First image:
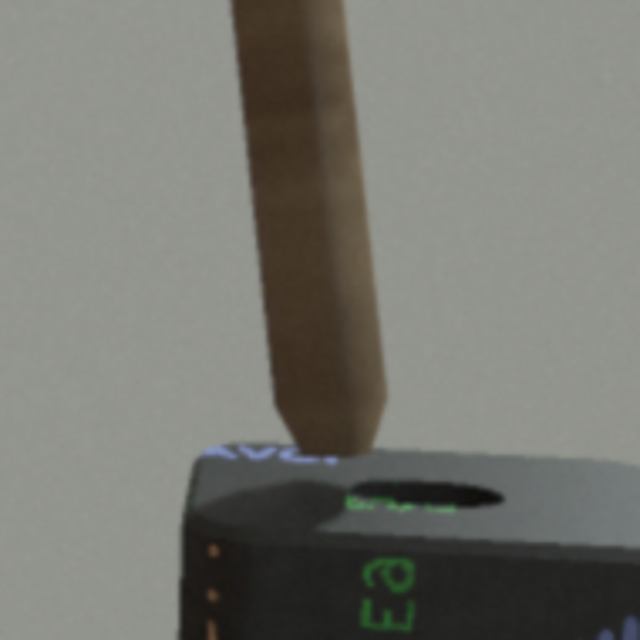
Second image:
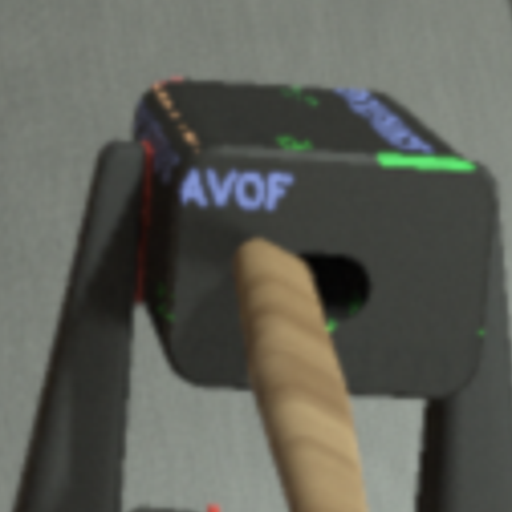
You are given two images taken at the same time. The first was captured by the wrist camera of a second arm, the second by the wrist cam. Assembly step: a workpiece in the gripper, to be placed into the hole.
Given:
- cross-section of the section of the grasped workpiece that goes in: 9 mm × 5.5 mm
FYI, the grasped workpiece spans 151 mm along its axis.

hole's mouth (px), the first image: (427, 493)
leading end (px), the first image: (336, 454)
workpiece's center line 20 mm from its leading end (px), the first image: (307, 190)
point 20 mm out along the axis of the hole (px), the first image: (436, 223)
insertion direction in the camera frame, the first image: [-0.03, 1.00, 0.02]
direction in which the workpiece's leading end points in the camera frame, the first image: [0.10, 0.99, -0.06]
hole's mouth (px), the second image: (322, 286)
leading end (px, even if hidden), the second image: (269, 265)
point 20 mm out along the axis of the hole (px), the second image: (362, 342)
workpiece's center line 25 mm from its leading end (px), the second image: (282, 316)
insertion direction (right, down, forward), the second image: [-0.06, -0.07, 1.00]
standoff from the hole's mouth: 2.0 mm
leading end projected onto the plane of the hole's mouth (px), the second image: (266, 260)
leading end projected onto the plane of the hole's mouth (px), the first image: (335, 480)

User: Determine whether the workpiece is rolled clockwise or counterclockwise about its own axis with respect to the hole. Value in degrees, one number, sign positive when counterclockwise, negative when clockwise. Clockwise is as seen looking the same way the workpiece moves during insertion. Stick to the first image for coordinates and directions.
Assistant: -25

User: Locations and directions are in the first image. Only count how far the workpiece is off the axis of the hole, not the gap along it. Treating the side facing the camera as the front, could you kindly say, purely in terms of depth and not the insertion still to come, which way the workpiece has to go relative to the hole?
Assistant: Toward the front

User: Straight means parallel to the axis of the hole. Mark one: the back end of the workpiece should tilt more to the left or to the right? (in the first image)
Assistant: right

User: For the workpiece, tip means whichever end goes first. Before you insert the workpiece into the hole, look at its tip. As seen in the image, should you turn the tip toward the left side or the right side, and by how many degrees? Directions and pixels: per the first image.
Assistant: The left side, 8 degrees

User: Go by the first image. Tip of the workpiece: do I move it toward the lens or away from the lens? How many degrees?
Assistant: Away from the lens, 3°

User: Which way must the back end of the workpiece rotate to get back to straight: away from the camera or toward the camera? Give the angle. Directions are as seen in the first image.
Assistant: Toward the camera, 3°

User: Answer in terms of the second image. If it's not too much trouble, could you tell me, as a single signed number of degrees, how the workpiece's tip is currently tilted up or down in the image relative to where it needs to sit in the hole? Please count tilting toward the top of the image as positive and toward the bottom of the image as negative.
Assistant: -4°
